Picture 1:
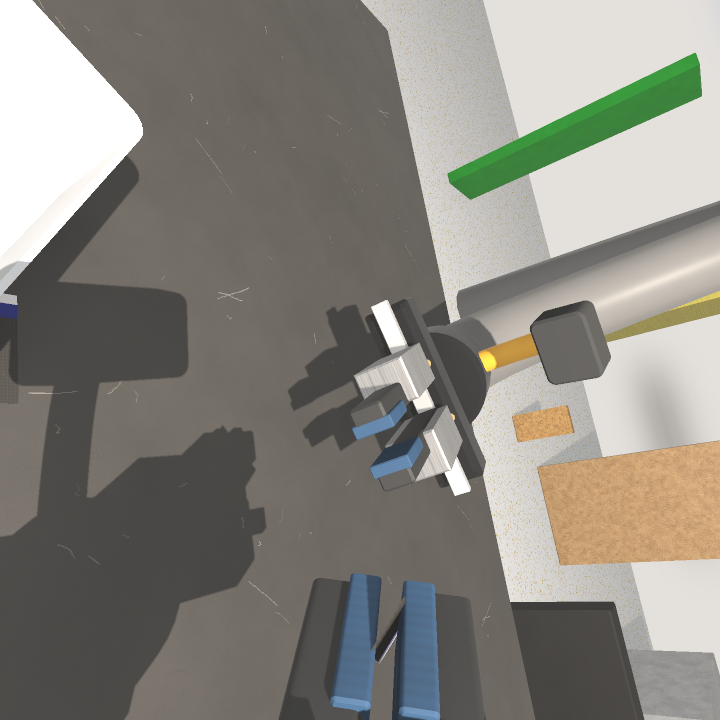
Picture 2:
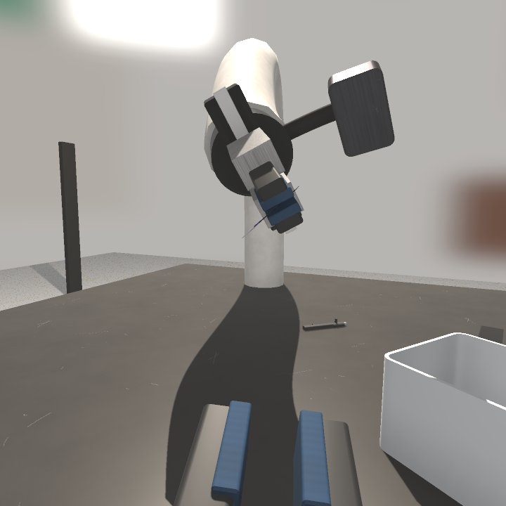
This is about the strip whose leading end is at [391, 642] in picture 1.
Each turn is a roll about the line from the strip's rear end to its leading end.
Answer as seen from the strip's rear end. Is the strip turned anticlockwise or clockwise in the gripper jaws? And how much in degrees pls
29 degrees clockwise

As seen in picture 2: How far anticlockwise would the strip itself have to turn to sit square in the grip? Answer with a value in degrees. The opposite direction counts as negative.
-29

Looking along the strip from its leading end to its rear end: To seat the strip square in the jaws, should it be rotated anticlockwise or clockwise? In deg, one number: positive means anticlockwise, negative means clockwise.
-29

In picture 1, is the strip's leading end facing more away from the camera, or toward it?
away
